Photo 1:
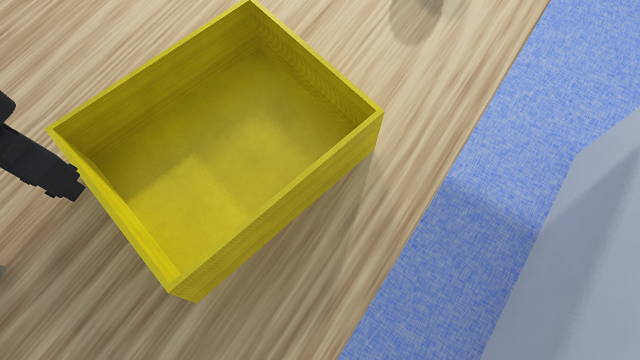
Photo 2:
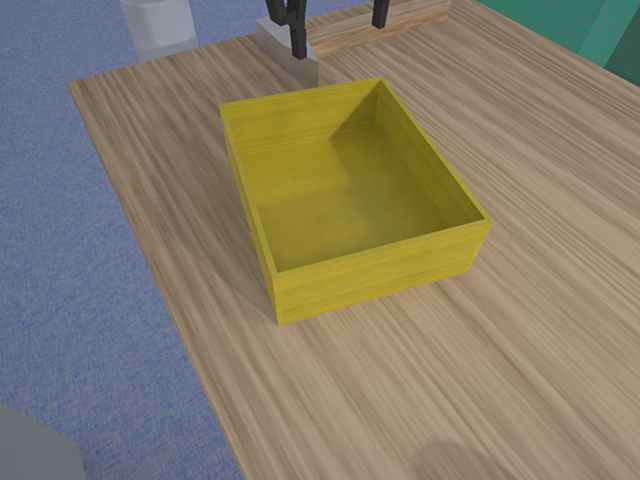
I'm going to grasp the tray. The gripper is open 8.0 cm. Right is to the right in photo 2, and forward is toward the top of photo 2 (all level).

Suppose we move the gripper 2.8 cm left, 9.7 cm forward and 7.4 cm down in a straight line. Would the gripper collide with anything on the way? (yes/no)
no
